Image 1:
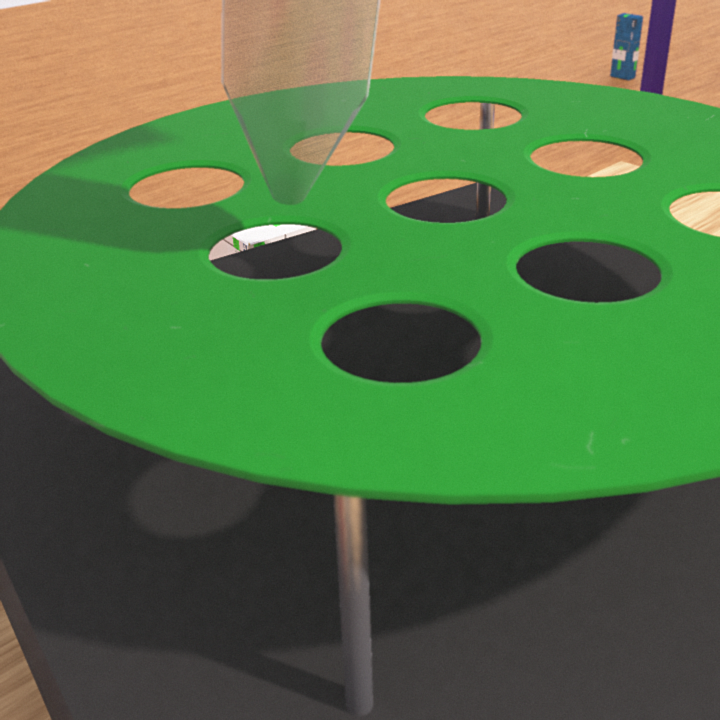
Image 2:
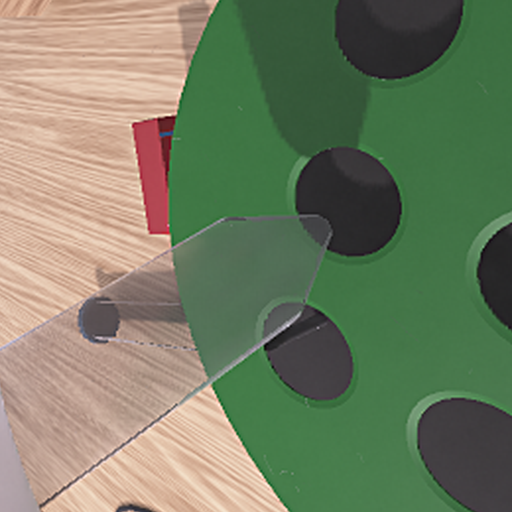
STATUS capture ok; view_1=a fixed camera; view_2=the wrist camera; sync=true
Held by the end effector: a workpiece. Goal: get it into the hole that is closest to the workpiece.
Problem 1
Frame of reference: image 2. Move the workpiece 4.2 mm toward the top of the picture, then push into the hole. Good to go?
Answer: Not yet. Swing the workpiece's rear end 11.0° toward the top of the picture and 7.9° toward the viewer, pivoting on its tip. Then make that move, and slide it straight in.
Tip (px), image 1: (288, 195)
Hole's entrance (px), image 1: (275, 245)
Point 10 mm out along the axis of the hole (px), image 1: (271, 203)
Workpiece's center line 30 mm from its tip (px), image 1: (297, 60)
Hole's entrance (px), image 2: (342, 202)
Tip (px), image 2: (319, 227)
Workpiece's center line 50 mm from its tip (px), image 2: (176, 321)
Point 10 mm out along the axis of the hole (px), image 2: (319, 209)
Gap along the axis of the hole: 12.3 mm
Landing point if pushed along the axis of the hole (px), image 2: (347, 218)
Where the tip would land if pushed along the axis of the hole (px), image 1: (292, 248)
